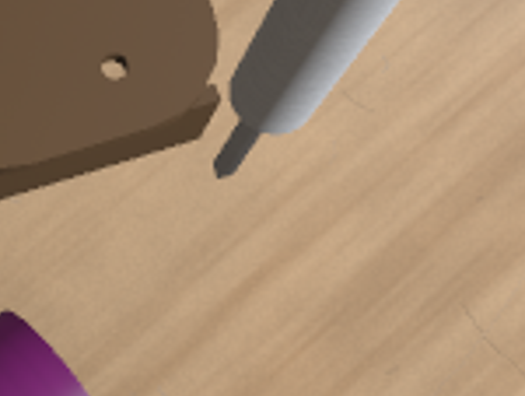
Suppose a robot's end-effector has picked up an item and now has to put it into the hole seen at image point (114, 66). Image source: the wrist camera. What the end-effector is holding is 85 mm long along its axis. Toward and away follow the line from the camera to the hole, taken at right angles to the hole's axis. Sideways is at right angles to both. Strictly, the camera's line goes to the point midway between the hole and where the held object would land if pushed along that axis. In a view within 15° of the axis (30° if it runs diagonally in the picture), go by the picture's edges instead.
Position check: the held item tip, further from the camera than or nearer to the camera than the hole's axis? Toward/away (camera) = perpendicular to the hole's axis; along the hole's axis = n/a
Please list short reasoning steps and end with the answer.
Leading end at (217, 176), hole at (114, 66)
Gap along the axis ≈ 9.5 mm
Pushed straight in, it lands at (204, 196)
Its miss has a component of 83.9 px nearer to the camera
Scale that way ≈ 5.87 px/mm
Offset = 83.9 / 5.87 = 14.3 mm
Final answer: nearer

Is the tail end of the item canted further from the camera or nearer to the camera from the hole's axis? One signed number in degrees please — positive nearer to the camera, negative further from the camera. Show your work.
If it were straight, the item would be seen about 23° from end-on
It's seen about 22° from end-on
Its tail end leans 23 - 22 = 1° nearer to the camera, so its leading end points further from the camera
Final answer: 1

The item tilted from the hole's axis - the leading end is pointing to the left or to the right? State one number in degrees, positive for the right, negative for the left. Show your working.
Leading end at (217, 176)
50 mm back along its center line: (313, 30)
If it were straight, that would be at (312, 28)
The difference has a component of 1.8 px to the right
At about 9.23 px/mm, that's 1.8 / 9.23 = 0.2 mm
Its tail end leans asin(0.2 / 50) = 0° that way
Final answer: 0

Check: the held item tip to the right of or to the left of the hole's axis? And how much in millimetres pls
right, 21.4 mm

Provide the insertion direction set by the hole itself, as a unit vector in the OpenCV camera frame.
[0.00, 0.29, 0.96]

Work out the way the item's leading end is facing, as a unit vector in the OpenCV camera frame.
[0.00, 0.29, 0.96]

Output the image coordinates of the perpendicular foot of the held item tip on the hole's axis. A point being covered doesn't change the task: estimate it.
(122, 40)
